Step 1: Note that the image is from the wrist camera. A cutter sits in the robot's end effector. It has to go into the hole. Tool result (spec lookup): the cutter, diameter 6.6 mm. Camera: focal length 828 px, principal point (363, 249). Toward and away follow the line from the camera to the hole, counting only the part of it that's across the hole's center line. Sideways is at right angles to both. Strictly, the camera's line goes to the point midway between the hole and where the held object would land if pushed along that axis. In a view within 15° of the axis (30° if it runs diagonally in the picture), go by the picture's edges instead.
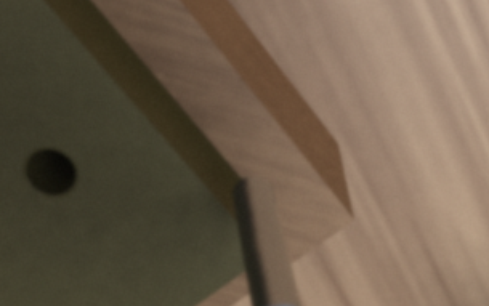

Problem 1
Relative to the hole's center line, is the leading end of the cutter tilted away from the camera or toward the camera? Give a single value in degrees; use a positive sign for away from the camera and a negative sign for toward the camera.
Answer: -6
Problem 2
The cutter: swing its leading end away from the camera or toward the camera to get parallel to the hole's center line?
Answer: away
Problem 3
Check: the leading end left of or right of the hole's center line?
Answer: right
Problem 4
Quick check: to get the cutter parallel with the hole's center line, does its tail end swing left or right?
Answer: left
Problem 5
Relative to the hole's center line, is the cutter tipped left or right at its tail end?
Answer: right
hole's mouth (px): (50, 173)
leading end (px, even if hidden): (252, 191)
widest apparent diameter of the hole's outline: 52 px
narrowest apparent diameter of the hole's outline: 44 px
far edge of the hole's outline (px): (42, 194)
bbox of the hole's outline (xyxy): [25, 150, 75, 196]
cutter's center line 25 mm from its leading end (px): (271, 283)
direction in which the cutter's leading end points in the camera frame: [-0.21, -0.57, 0.80]
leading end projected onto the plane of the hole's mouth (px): (252, 187)
